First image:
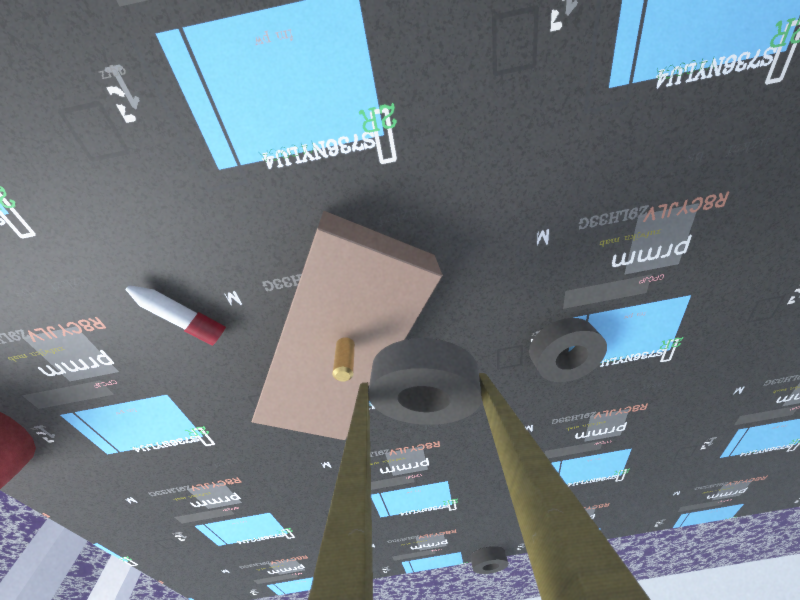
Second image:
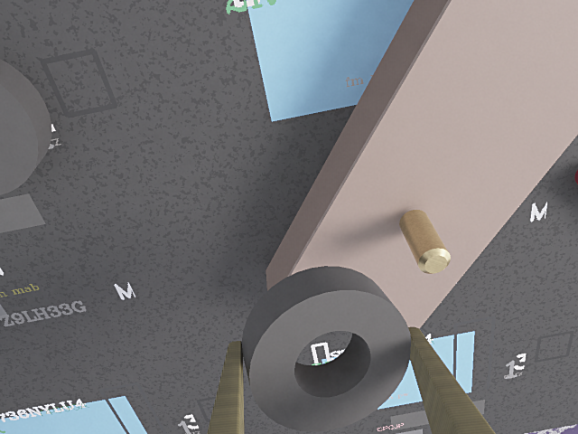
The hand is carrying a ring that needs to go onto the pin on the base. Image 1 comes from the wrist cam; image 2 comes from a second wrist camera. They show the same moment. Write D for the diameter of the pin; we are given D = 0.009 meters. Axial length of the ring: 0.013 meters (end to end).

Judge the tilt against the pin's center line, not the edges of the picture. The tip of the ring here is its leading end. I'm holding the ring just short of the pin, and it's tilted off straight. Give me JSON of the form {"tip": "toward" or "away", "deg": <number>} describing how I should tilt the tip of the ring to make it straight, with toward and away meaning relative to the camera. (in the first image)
{"tip": "away", "deg": 12}

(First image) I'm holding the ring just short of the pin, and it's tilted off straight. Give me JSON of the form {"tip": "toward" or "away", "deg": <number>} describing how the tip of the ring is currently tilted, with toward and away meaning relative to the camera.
{"tip": "toward", "deg": 12}

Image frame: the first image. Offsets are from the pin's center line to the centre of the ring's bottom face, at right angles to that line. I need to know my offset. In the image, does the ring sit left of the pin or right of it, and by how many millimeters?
Right of it, 34 mm

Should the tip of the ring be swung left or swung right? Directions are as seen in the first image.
It should be swung left.

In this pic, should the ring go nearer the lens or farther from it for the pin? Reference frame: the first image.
Farther
